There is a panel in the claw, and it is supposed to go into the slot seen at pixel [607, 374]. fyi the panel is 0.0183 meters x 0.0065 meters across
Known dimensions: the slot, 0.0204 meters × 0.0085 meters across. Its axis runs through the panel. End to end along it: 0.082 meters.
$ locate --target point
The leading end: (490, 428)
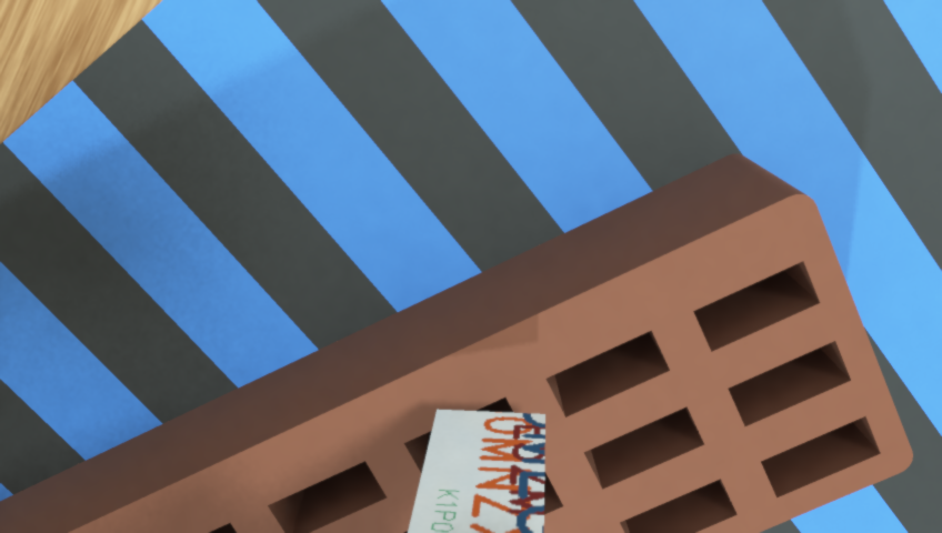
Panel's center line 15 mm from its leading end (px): (484, 477)
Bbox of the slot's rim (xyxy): [545, 330, 670, 417]
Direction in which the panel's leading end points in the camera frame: [0.08, -0.35, 0.93]

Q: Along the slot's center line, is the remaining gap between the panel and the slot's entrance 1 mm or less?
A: No
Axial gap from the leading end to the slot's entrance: 8.2 mm
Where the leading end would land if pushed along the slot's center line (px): (488, 406)

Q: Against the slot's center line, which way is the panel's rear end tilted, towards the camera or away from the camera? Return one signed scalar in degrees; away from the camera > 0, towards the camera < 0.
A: 1.3

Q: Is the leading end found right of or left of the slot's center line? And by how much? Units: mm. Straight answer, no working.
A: 21.9 mm left

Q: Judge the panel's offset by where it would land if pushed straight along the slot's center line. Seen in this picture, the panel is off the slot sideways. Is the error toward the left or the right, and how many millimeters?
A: Toward the left, 21.9 mm

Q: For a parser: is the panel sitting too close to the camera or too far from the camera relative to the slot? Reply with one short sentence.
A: It is too far from the camera.

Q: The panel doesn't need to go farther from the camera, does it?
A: No, it doesn't.

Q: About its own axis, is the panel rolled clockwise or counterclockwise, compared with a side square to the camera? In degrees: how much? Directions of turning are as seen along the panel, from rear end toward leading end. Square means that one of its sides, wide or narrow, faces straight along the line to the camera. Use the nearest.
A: 5.4° counterclockwise

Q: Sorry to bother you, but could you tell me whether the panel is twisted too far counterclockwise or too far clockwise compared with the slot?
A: Clockwise

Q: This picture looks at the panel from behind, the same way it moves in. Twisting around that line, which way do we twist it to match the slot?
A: Counterclockwise.

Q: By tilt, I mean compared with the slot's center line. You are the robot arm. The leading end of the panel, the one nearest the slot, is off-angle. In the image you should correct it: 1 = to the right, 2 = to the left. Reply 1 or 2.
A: 2

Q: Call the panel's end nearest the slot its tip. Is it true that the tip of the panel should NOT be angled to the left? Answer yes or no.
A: no
